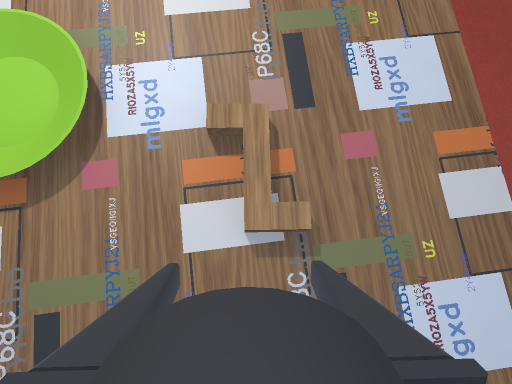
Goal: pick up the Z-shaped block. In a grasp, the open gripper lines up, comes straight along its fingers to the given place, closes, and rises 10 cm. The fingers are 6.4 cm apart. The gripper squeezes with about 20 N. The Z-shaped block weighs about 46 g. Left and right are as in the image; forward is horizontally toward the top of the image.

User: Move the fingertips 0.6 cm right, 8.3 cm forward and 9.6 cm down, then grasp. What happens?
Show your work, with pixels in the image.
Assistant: Open fingertips: (215, 167) and (291, 166)
Their height above the table: 1.1 cm
Way in: clear.
The fingers overlap it by 1.3 cm from their tips.
Width at the pads: 2.1 cm
Once gripped, the pads press on it head-on.
Weight: about 46 g
Center of mass: (256, 167)
The pads can hold that.
Answer: It's held firmly, and lifts cleanly.
